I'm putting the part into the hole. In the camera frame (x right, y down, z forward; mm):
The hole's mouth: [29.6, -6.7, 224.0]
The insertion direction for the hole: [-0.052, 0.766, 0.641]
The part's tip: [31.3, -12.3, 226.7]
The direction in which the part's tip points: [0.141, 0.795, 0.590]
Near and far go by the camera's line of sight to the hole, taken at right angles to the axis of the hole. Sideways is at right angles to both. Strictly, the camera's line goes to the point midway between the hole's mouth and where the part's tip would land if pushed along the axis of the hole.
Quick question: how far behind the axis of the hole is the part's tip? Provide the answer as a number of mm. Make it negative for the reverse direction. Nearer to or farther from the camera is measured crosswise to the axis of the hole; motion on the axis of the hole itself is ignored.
6

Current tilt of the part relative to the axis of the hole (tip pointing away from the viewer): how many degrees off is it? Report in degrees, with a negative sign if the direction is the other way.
-1.0

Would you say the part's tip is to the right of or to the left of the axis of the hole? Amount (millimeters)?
0 mm

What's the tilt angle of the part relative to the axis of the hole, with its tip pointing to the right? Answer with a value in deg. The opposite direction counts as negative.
11.5
